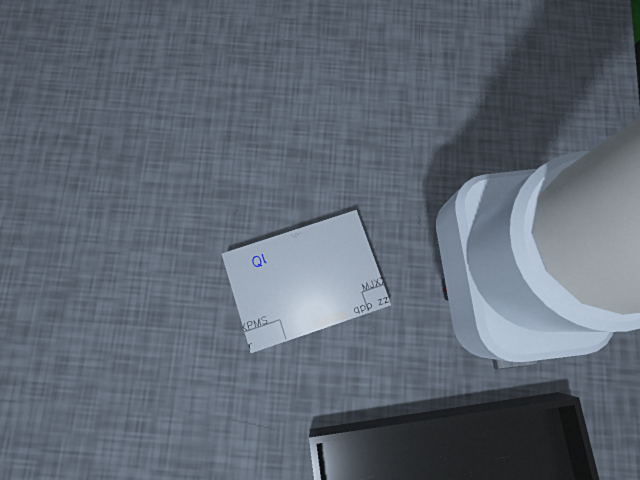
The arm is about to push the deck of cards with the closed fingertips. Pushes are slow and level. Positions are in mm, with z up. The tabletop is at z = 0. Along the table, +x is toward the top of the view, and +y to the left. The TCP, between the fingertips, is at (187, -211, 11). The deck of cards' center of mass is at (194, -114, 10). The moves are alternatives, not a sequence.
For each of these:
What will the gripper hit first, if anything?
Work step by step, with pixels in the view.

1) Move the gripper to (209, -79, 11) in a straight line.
Path of the gripper's tip: (446, 289) to (256, 258)
Height above the table: 11 mm to 11 mm
After 42 mm, a finger hits the deck of cards at (385, 289).
Answer: The deck of cards

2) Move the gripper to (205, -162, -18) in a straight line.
Path of the gripper's tip: (446, 289) to (369, 270)
Height above the table: 11 mm to -18 mm
After 24 mm, a finger hits the table at (410, 283).
Answer: The table
